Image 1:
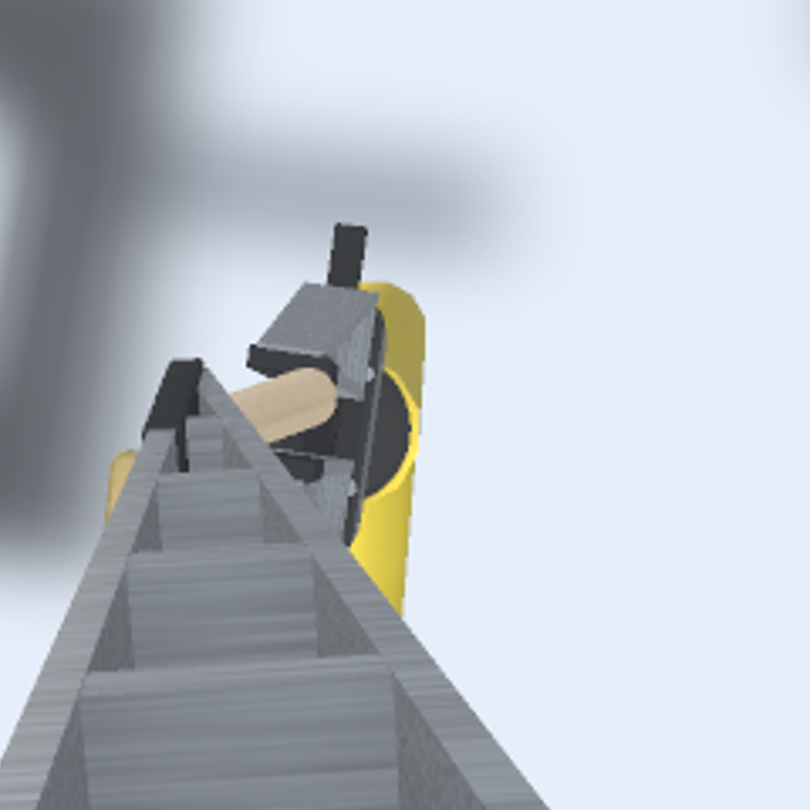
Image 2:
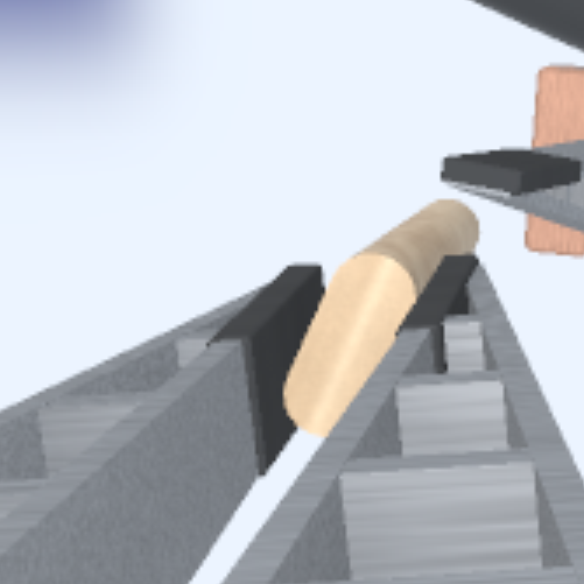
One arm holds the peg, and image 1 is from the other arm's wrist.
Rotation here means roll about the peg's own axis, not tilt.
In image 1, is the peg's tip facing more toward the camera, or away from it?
toward
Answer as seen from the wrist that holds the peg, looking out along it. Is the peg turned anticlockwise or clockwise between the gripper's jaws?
clockwise
